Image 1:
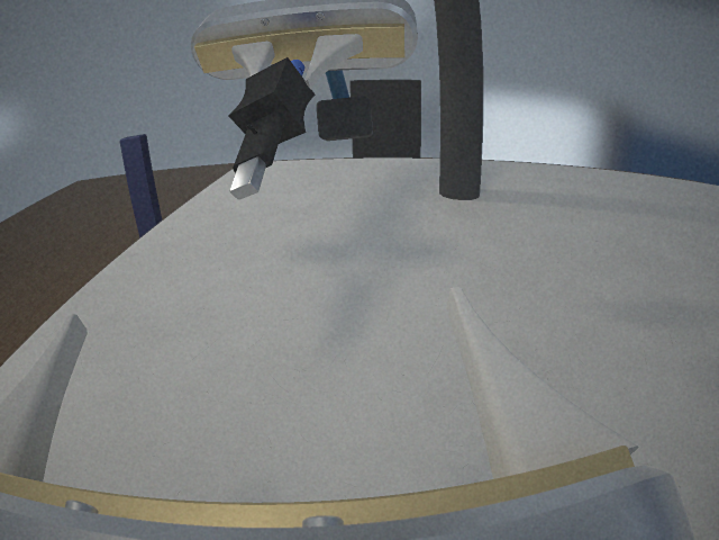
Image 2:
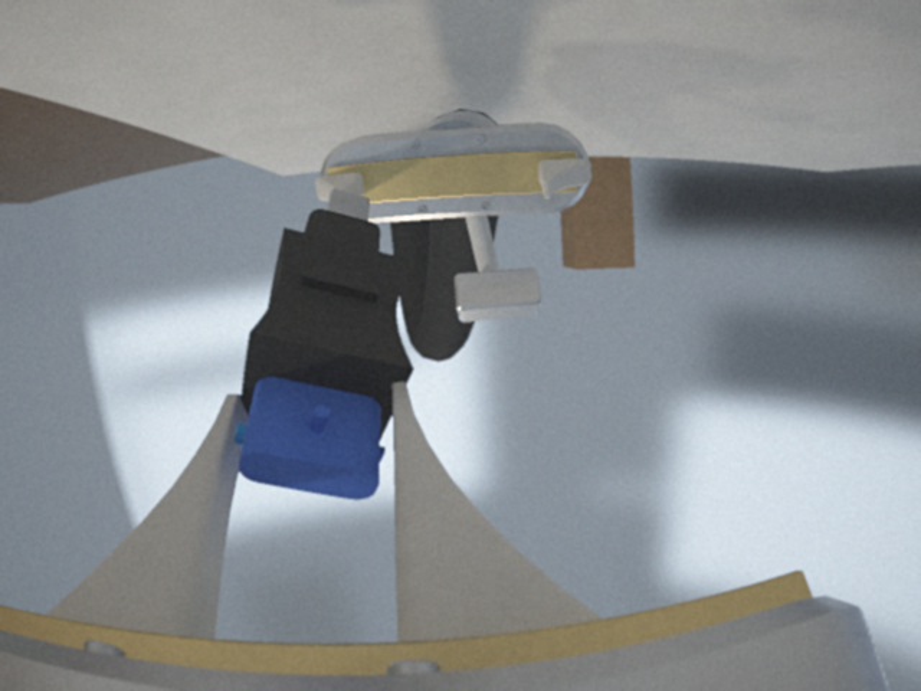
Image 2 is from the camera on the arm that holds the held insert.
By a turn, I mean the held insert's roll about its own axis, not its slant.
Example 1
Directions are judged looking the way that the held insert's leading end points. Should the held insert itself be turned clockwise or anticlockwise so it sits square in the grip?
anticlockwise

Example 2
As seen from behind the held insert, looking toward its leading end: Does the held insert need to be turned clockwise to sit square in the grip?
no

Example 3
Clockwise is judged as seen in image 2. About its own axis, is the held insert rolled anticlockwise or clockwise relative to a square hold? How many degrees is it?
clockwise, 23°

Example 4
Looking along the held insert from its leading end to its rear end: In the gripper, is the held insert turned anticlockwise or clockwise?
anticlockwise
